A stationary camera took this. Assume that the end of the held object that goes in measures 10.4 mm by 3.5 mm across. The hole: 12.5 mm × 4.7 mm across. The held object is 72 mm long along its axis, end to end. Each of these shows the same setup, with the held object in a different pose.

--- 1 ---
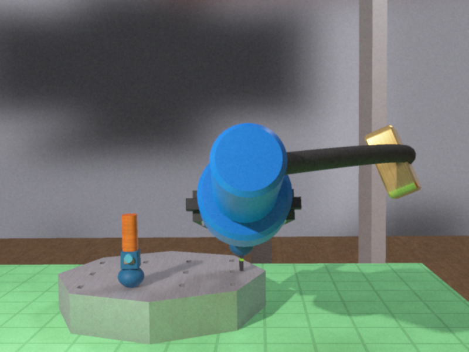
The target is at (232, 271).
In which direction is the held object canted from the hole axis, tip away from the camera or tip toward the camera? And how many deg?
0°

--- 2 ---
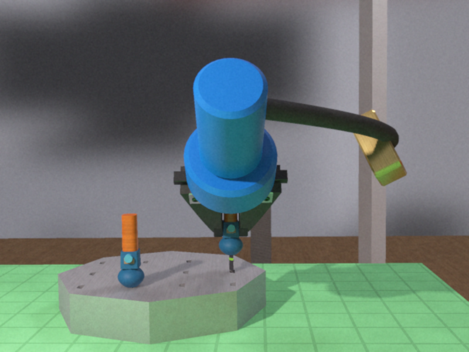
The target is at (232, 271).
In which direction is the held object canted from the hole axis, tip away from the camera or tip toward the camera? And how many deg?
0°

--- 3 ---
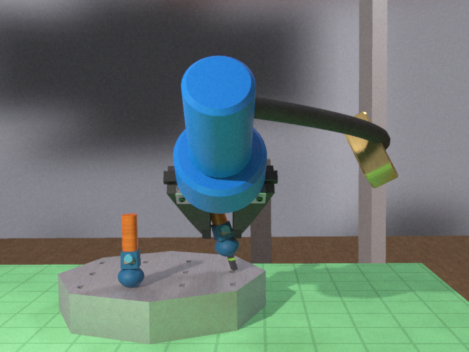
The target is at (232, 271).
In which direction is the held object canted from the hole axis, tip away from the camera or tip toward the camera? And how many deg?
Away, 2°

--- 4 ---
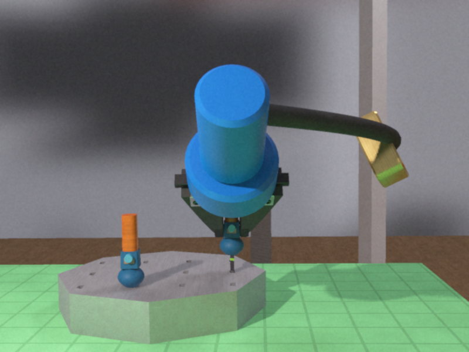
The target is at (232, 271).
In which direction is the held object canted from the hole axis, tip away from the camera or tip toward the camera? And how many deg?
0°

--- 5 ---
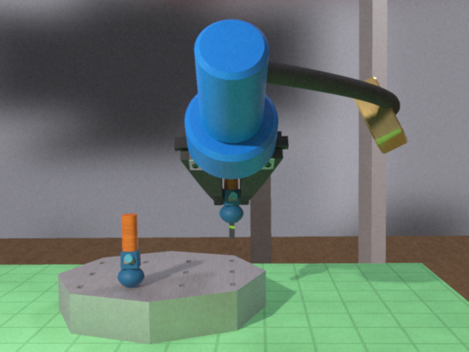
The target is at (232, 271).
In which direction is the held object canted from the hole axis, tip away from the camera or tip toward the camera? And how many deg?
0°

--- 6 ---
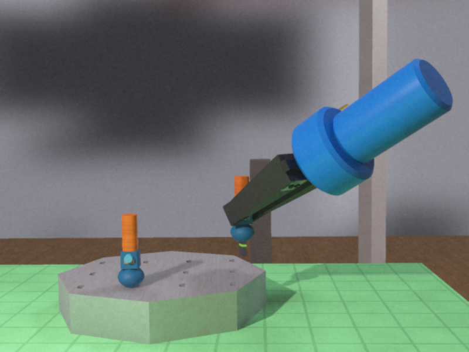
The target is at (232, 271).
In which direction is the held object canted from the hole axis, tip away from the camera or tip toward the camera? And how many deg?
0°

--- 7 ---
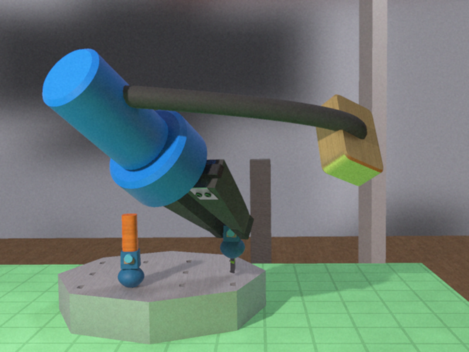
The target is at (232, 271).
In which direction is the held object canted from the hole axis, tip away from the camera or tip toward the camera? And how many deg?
Away, 9°

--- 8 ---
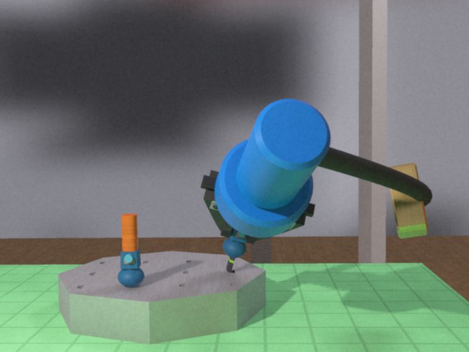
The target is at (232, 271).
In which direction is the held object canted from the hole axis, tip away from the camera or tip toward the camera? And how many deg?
Away, 5°
